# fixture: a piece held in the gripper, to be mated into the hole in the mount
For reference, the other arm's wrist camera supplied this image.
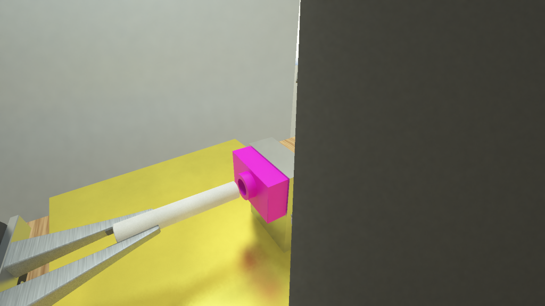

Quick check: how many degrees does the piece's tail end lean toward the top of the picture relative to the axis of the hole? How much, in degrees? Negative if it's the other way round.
0

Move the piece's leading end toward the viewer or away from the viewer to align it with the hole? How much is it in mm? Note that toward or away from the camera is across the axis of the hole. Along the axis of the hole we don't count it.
Unclear from this view: probably between 8.0 mm toward and 5.0 mm away. I'd look again from closer, or from another side.

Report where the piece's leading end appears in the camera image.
(235, 189)

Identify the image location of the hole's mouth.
(242, 187)

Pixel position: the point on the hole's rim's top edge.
(239, 178)

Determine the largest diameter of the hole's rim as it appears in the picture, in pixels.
18

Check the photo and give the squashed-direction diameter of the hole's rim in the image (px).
6

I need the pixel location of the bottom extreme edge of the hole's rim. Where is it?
(245, 195)

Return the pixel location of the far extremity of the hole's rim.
(239, 188)

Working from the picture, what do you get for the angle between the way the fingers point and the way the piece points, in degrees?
4

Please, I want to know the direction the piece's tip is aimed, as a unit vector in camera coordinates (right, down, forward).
[0.83, -0.27, 0.49]

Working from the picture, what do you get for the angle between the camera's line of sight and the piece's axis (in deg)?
72

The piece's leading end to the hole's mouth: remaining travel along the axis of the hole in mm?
6.8 mm

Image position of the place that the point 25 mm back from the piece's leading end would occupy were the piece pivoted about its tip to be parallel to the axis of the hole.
(211, 198)

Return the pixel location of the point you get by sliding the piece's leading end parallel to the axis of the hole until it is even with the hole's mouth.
(241, 187)

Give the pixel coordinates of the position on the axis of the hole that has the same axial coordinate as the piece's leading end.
(235, 189)
